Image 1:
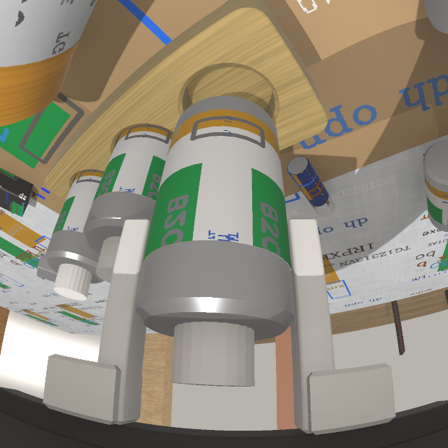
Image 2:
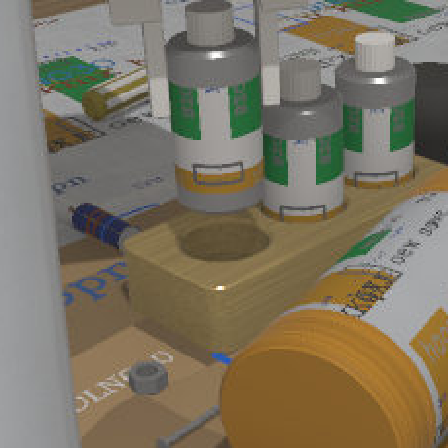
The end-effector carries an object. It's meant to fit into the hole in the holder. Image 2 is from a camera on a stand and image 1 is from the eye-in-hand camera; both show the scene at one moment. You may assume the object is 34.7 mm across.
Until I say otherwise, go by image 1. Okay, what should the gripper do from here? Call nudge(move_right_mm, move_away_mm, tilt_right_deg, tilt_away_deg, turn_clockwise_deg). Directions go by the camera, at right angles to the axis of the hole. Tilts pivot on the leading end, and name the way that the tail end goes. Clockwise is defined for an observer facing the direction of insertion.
nudge(0.0, 0.6, 0, 0, 0)
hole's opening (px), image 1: x=228, y=108
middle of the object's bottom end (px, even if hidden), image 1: x=225, y=135
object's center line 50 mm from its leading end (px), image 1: x=217, y=272
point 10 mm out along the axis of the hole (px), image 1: x=227, y=123
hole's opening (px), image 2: x=224, y=238
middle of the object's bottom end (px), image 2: x=221, y=197
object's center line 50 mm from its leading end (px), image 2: x=213, y=75
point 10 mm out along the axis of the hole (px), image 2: x=222, y=216
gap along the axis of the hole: 18.5 mm
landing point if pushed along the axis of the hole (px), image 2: x=224, y=239
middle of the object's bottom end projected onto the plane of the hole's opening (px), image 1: x=228, y=107
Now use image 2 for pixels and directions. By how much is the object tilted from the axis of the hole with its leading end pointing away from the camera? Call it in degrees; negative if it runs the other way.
0
